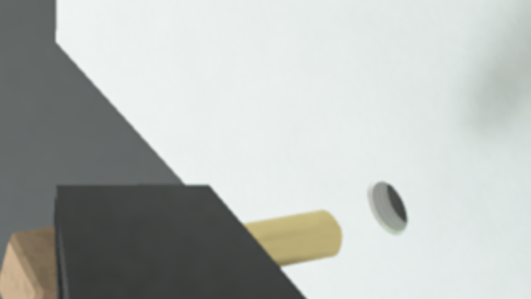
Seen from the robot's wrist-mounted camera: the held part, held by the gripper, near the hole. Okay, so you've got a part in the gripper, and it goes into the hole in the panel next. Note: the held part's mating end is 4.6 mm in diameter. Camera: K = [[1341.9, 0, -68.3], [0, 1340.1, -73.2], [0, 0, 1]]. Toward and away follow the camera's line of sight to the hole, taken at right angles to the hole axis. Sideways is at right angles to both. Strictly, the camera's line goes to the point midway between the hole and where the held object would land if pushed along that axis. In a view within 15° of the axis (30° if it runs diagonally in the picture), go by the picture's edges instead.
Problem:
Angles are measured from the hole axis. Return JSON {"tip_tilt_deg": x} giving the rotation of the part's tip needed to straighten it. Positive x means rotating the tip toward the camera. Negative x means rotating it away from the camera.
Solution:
{"tip_tilt_deg": 5.0}
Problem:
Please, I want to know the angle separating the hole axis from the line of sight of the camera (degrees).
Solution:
56.4°
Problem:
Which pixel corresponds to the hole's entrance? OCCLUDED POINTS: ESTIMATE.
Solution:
(387, 207)
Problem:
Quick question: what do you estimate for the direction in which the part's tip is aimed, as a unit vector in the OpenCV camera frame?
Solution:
[0.93, -0.07, 0.36]
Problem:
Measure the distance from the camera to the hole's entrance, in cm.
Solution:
14.5 cm
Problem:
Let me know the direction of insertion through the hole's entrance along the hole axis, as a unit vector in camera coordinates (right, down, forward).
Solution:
[0.91, -0.24, 0.34]
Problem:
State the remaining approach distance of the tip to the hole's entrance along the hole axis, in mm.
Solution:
9 mm
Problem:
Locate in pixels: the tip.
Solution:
(332, 232)
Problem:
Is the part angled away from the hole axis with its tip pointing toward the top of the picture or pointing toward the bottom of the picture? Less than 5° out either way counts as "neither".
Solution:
Down
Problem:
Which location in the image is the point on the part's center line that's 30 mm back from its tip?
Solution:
(50, 283)
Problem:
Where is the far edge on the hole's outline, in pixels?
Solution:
(373, 212)
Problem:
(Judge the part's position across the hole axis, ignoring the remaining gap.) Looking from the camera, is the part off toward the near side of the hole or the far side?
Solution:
Near side
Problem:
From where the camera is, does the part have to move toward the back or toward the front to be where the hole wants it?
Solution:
back
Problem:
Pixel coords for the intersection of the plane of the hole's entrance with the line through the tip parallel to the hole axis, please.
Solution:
(407, 203)
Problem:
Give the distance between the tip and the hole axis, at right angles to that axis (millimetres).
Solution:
3 mm
